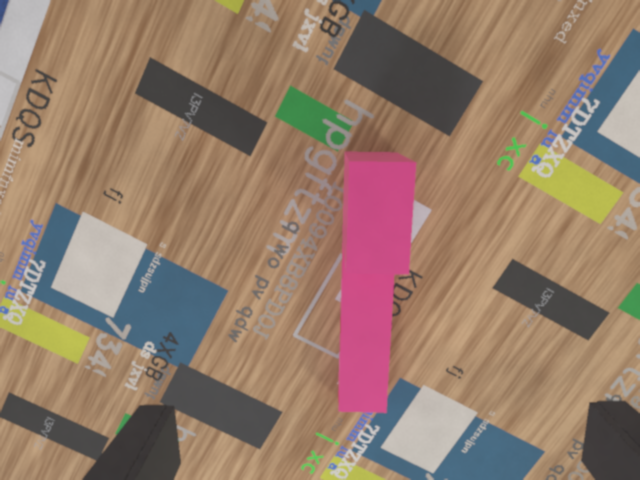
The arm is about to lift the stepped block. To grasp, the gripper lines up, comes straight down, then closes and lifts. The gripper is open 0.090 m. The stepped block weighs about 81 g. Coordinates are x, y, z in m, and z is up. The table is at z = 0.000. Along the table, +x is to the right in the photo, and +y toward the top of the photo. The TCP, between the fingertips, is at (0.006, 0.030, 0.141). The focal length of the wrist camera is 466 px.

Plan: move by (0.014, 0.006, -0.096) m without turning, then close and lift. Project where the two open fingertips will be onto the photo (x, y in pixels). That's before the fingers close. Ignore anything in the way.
(282, 272) and (498, 268)

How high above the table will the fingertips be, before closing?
0.045 m

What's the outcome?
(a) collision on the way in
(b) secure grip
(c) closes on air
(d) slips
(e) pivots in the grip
b

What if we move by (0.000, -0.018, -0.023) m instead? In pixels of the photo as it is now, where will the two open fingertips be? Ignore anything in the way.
(208, 435) and (531, 433)
